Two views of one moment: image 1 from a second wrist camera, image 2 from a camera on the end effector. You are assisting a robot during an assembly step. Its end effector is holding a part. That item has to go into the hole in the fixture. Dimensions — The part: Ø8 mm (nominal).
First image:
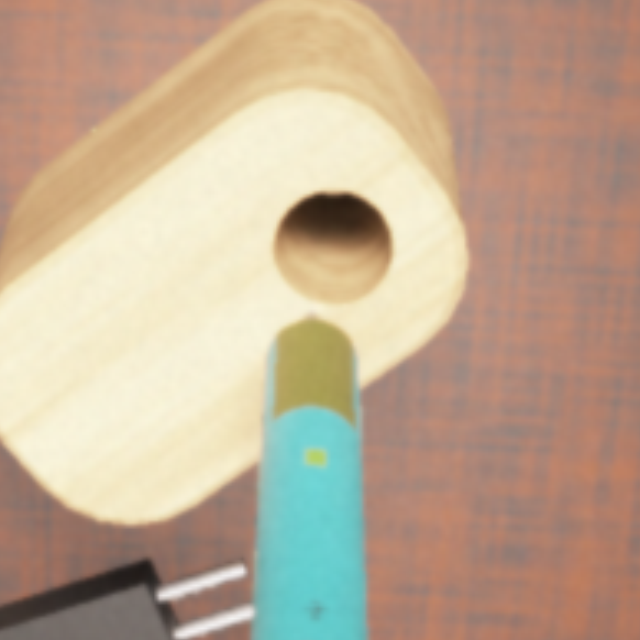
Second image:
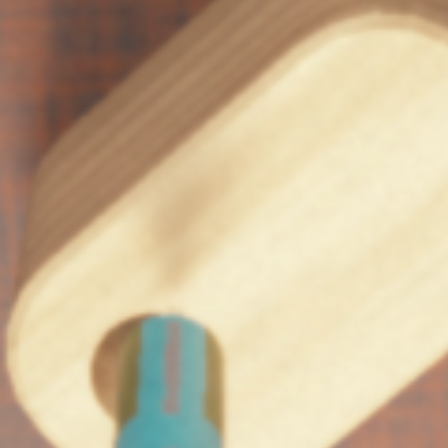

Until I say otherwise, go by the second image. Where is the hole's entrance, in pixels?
(155, 374)

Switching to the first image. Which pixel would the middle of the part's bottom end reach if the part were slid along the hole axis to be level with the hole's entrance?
(312, 308)

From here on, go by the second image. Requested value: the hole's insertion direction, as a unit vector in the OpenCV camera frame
[0.01, -0.50, 0.87]

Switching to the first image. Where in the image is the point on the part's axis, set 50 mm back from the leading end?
(309, 585)

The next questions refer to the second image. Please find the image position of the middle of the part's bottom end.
(173, 311)

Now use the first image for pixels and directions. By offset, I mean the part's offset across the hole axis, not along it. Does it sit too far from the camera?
Yes.

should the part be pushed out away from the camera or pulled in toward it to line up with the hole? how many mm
pulled in toward the camera, 5.6 mm

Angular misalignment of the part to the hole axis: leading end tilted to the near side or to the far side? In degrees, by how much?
near side, 1°

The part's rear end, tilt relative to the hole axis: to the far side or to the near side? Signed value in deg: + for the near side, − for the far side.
-1

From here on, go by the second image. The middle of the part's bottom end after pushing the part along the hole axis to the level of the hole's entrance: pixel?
(173, 306)

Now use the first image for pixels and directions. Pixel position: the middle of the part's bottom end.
(312, 312)

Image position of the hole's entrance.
(333, 247)

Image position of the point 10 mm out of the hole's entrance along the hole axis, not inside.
(333, 290)

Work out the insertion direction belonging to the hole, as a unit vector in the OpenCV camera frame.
[0.00, -0.51, 0.86]

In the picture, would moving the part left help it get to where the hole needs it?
No

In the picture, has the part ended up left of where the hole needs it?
Yes

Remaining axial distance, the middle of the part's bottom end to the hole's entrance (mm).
1.0 mm

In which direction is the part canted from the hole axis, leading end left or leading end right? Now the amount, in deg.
0°

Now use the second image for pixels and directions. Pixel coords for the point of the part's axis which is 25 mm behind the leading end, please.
(169, 439)

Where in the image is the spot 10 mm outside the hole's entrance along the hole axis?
(154, 425)

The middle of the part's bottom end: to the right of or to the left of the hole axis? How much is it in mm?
right, 1.3 mm

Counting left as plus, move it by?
1.3 mm
